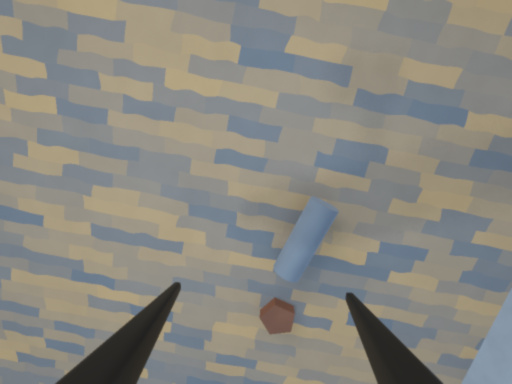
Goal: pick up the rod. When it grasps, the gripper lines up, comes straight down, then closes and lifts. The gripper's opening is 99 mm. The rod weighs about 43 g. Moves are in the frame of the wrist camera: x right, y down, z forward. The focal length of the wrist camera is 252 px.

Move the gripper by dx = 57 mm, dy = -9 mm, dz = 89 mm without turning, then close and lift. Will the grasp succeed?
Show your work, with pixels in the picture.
Open fingertips: (267, 241) and (371, 247)
Their height above the table: 11 mm
Way in: clear.
The fingers overlap it by 17 mm from their tips.
Width at the pads: 29 mm
Once gripped, the pads press on it about 15° from head-on.
Weight: about 43 g
Center of mass: (304, 239), 6 mm horizontally from the middle of where it's gripped
The pads can hold that.
Answer: Yes

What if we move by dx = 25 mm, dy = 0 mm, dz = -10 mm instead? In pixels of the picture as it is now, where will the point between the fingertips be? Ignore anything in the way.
(307, 297)

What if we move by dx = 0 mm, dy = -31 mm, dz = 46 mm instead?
(260, 228)
